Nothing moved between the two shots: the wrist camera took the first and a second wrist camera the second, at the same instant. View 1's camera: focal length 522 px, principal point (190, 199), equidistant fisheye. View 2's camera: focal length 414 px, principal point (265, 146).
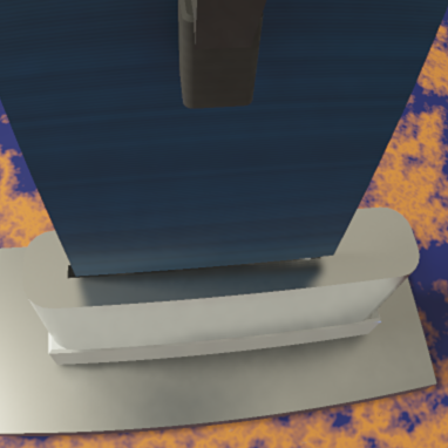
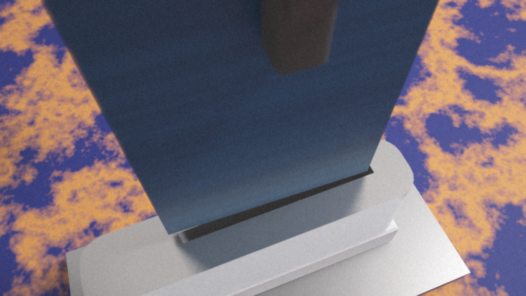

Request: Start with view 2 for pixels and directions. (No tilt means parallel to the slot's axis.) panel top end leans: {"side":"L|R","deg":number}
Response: {"side":"R","deg":2}
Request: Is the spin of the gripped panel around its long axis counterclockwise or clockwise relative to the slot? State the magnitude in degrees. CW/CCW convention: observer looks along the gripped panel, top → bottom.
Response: Clockwise, 1 deg
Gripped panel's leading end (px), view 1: (206, 261)
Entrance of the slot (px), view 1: (196, 262)
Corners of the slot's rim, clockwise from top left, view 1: (67, 264), (317, 245), (320, 258), (67, 278)
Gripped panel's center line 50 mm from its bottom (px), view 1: (214, 123)
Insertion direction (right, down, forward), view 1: [-0.04, 0.54, 0.84]
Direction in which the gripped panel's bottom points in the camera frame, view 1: [0.00, 0.54, 0.84]
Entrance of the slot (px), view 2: (278, 202)
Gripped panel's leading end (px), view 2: (270, 197)
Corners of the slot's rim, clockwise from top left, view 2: (176, 233), (368, 163), (374, 172), (180, 244)
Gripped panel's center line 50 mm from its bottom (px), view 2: (273, 87)
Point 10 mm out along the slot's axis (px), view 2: (278, 187)
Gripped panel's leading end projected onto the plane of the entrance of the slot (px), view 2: (271, 201)
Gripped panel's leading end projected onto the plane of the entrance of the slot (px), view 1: (205, 266)
